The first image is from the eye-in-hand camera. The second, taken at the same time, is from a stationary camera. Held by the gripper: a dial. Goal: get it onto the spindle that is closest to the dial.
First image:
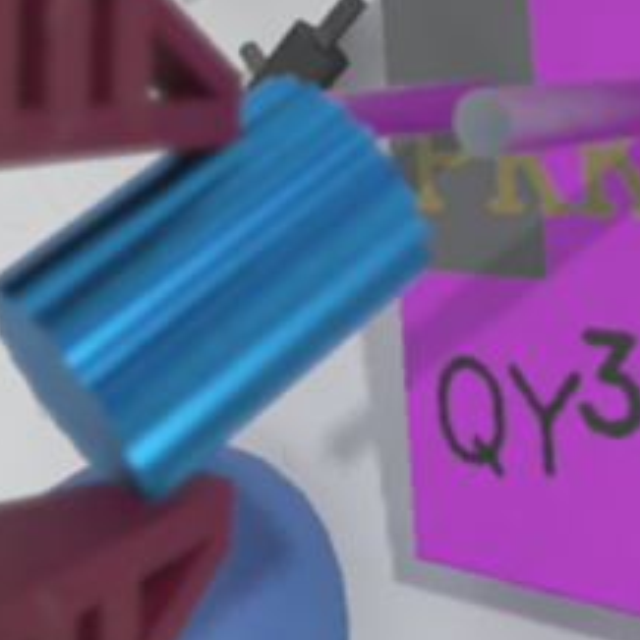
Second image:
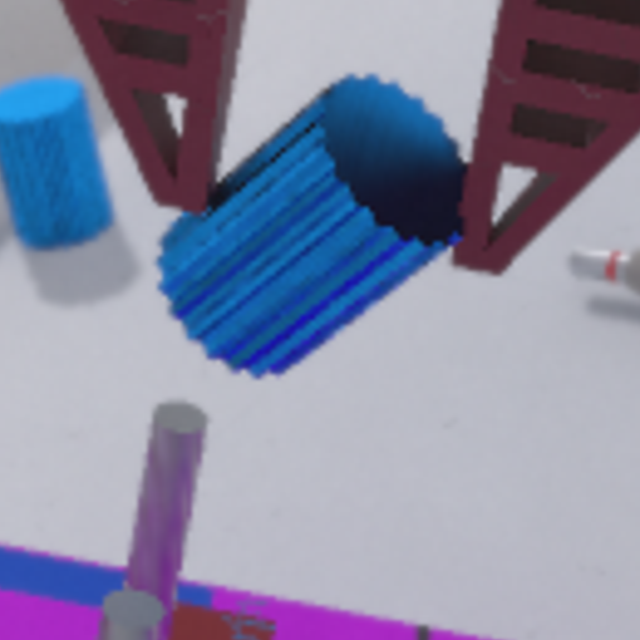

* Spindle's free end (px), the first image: (482, 123)
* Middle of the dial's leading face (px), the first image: (341, 178)
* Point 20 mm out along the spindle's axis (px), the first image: (294, 144)
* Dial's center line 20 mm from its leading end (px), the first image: (105, 363)
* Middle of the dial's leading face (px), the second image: (233, 294)
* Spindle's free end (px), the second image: (181, 416)
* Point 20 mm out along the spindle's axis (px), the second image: (214, 228)
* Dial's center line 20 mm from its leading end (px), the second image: (374, 179)
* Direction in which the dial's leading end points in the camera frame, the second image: [-0.62, 0.45, 0.64]
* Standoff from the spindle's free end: 14 mm
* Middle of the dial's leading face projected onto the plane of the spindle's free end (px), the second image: (208, 429)
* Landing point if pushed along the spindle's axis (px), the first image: (471, 160)
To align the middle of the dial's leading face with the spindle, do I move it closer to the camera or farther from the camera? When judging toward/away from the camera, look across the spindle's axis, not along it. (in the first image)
Closer
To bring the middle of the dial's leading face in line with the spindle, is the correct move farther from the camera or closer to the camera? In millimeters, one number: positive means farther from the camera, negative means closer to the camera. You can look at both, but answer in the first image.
-1
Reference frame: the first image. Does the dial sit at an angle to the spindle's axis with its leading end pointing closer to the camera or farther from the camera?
Closer
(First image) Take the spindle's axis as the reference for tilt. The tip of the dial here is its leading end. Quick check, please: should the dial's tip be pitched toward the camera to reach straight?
No
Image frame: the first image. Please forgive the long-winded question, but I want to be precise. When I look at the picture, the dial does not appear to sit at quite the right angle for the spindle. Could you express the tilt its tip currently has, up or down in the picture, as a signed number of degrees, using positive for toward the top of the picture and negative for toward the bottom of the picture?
+28°
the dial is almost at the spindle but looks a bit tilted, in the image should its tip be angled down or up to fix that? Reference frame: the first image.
its tip should be angled down.
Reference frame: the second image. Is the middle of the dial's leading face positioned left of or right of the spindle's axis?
Right
